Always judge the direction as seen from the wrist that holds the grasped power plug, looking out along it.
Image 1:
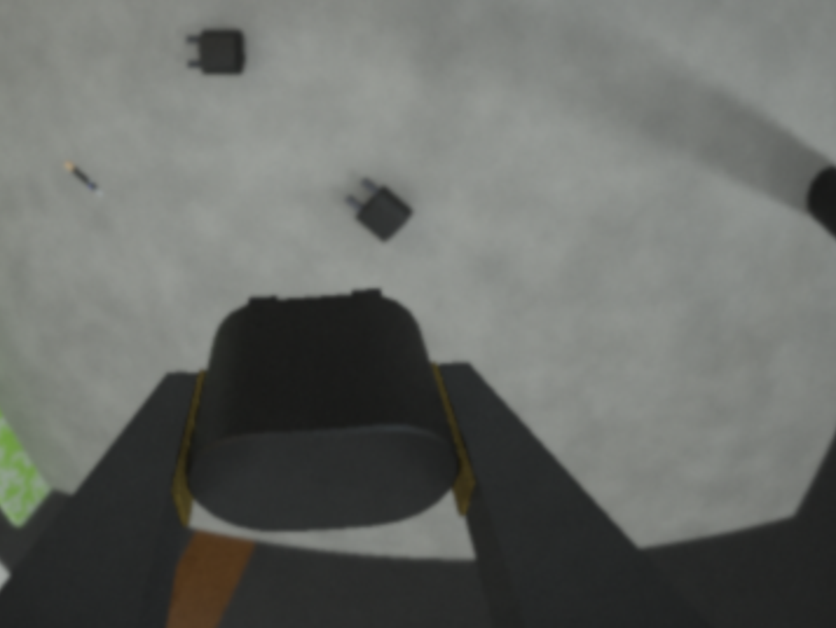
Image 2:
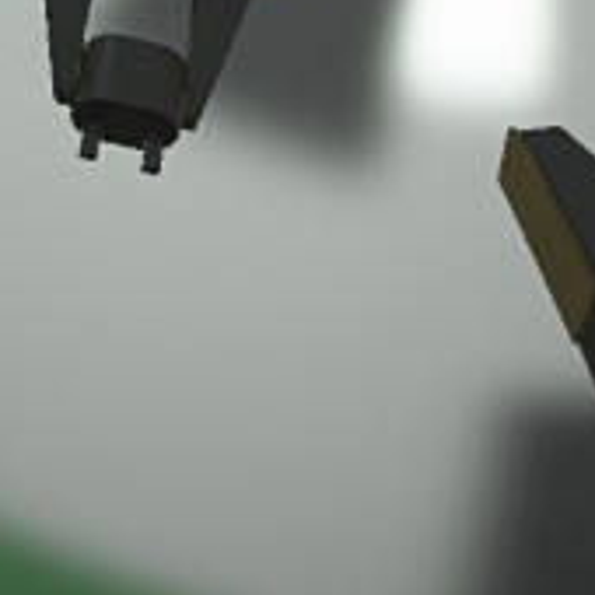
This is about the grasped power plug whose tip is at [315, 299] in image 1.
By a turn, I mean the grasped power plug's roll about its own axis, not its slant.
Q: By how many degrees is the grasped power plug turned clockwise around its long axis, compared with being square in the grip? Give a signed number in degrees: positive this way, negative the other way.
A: -3
